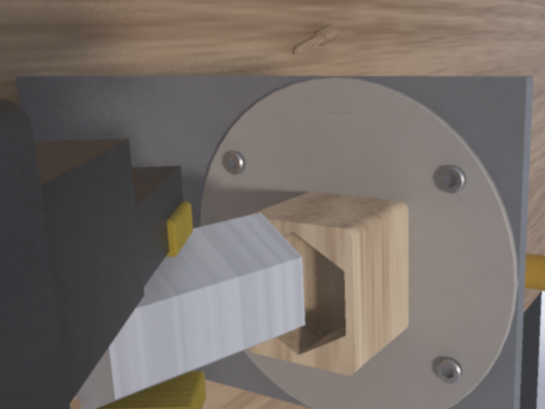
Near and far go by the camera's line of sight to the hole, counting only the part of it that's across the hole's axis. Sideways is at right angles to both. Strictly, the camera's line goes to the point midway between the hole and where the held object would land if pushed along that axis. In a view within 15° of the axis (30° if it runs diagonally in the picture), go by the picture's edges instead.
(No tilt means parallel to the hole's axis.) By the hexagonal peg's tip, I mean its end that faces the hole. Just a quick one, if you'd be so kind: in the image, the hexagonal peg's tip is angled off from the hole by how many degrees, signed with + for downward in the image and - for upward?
+8°

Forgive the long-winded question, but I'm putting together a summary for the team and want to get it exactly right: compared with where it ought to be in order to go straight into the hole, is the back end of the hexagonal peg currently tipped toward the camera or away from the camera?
Away

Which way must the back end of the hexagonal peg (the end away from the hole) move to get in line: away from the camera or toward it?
Toward it

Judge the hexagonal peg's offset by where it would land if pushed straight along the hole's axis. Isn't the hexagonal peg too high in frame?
Yes
